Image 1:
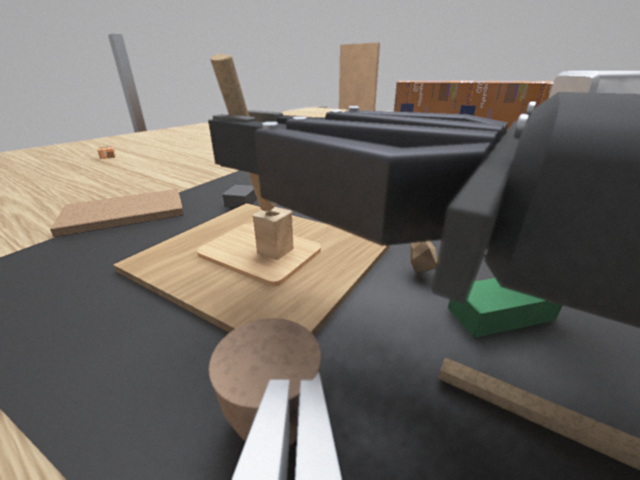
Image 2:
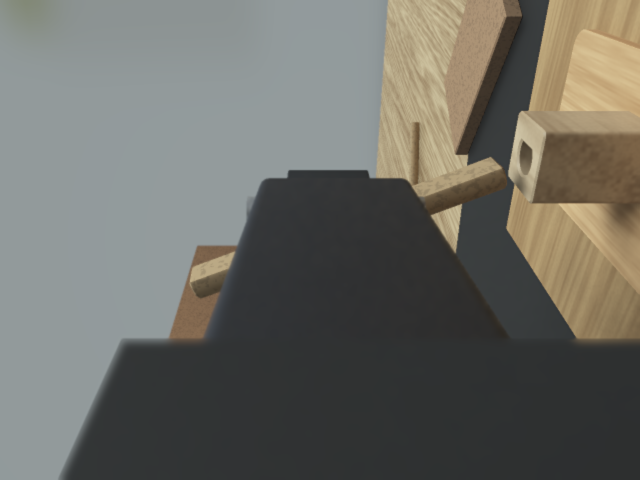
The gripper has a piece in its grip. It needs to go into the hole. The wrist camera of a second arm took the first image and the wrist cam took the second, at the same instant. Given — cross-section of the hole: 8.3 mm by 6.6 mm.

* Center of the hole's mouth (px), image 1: [272, 212]
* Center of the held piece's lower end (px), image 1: [267, 206]
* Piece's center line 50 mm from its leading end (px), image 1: [240, 119]
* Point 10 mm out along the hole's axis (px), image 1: [270, 195]
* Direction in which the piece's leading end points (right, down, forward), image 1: [0.11, 0.66, 0.74]
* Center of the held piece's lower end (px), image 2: [499, 170]
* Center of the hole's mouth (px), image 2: [524, 156]
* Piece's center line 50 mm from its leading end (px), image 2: [290, 247]
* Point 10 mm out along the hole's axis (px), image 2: [478, 156]
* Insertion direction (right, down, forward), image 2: [1.00, 0.00, 0.00]
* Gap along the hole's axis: 4.9 mm
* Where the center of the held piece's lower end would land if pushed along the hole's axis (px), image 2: [521, 170]
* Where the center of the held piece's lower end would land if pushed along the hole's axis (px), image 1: [268, 215]

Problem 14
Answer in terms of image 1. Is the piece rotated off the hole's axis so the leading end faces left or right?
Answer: Right

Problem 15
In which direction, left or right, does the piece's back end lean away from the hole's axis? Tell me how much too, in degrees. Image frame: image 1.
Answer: Left, 9°

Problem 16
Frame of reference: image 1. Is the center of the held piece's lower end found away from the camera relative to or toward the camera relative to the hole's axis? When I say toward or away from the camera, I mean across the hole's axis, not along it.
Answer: Toward

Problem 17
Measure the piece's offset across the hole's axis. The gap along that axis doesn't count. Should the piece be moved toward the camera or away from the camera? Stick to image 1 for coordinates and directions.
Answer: away from the camera

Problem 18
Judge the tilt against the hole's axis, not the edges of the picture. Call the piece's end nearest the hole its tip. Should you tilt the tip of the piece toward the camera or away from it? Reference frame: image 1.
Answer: toward

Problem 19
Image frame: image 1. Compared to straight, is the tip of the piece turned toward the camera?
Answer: No

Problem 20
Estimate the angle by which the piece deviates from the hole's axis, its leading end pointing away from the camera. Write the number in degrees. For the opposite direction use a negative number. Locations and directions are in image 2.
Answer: -2

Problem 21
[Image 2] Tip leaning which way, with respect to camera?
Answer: Toward the camera.

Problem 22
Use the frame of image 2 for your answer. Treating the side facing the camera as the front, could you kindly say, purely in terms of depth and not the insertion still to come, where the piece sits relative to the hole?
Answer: Behind it

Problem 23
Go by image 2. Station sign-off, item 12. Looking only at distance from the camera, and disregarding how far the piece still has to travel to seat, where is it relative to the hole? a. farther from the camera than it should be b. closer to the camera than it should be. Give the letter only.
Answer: a
